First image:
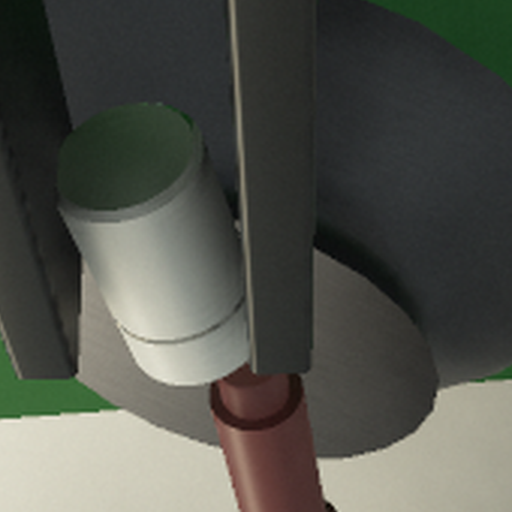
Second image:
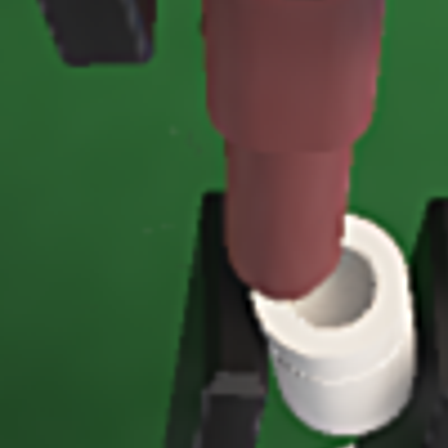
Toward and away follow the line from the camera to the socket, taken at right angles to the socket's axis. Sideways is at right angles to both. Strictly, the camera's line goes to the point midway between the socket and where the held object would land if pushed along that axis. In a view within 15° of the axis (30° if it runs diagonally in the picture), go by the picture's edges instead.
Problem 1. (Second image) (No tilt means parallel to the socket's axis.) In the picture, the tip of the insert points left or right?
left

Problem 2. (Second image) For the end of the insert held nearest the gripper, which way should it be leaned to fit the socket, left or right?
left

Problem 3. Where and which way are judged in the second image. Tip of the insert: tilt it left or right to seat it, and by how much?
Right by 6°

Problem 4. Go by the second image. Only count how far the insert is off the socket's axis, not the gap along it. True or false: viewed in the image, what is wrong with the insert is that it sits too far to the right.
False

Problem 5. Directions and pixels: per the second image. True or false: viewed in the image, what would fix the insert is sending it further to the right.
True

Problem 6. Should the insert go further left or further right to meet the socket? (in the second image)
right
